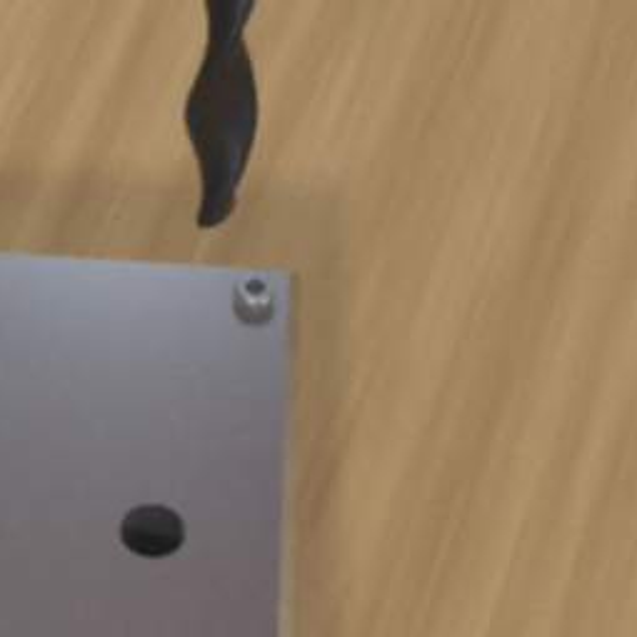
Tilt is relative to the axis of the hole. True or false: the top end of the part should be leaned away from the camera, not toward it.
False
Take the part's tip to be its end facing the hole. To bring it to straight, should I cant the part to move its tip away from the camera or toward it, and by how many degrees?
Tip away from the camera, 12°
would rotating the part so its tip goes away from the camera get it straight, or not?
yes
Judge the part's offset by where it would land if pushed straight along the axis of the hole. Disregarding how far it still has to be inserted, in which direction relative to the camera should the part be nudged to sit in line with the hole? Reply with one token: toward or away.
away
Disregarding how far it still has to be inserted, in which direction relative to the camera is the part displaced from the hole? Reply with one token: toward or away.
toward
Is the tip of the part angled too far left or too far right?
Too far right
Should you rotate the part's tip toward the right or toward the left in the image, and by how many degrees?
Toward the left, 3°
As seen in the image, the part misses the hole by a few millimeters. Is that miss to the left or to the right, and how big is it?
To the right, 2.7 mm
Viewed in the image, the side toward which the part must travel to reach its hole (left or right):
Left
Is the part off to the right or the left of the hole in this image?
The right
